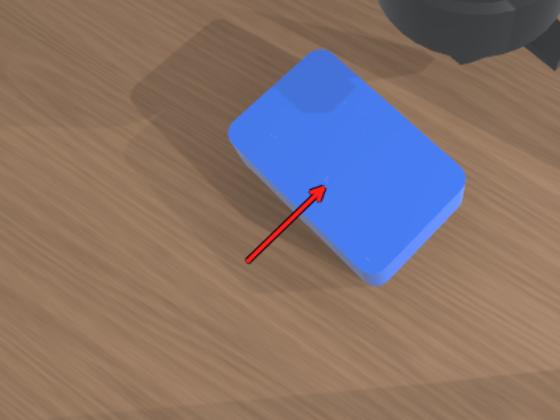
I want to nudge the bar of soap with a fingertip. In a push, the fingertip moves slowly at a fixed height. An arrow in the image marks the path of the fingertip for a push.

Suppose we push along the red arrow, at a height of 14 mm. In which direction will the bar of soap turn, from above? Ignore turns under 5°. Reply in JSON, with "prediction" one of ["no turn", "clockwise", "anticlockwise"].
{"prediction": "no turn"}
